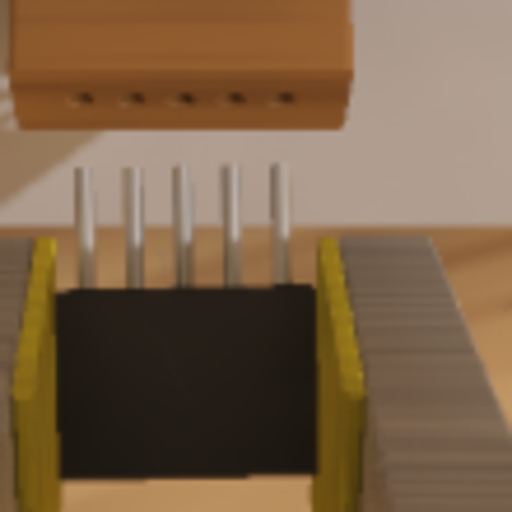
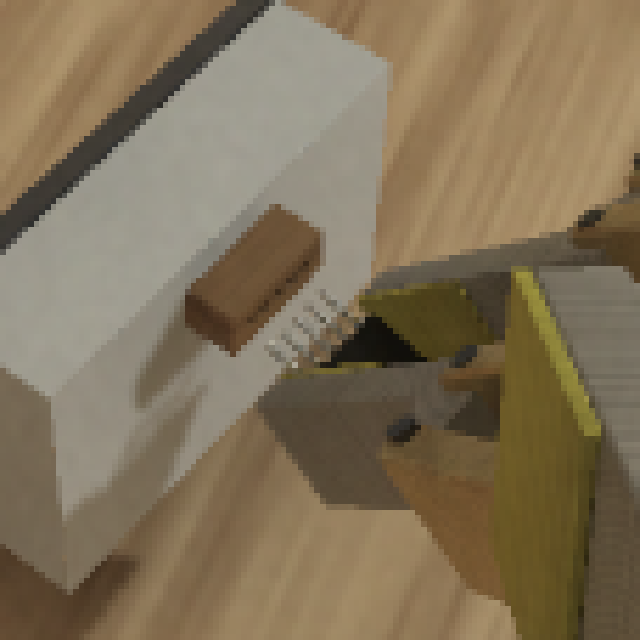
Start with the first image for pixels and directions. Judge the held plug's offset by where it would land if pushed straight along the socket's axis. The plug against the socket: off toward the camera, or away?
away
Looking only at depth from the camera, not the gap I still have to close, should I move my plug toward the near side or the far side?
Toward the near side.
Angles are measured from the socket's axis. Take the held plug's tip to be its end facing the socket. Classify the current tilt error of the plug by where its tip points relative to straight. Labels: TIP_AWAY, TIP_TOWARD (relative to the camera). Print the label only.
TIP_TOWARD
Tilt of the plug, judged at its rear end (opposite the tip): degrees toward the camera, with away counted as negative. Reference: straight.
-19°
